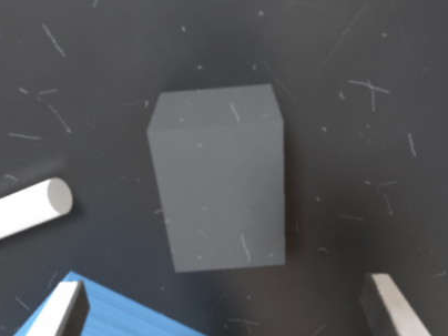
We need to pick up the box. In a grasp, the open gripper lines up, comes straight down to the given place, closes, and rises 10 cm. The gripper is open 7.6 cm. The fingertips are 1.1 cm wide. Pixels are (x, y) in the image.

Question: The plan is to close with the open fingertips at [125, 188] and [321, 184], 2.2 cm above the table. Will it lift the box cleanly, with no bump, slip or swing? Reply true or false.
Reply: true
